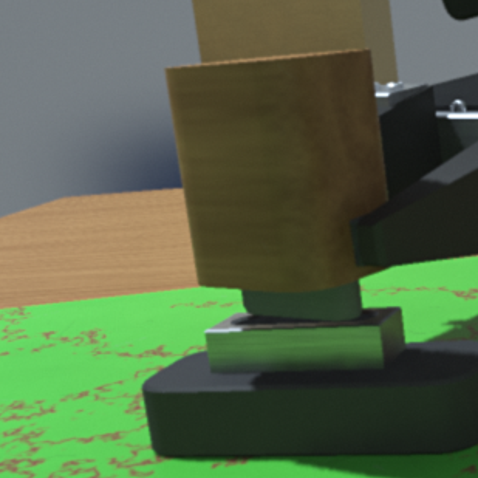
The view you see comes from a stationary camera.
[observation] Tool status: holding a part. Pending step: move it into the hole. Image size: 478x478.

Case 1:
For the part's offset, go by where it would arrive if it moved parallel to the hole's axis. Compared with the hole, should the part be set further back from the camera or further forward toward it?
Further back
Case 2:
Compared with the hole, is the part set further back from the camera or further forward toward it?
Further forward
